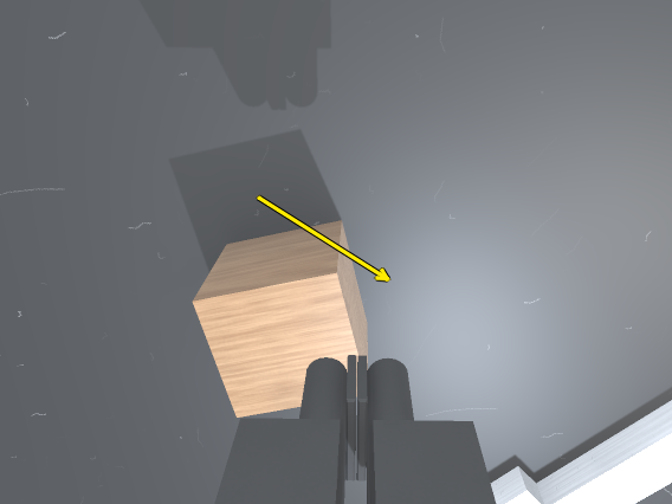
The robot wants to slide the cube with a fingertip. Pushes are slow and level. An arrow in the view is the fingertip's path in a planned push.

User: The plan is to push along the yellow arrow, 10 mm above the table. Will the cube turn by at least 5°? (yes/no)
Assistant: yes
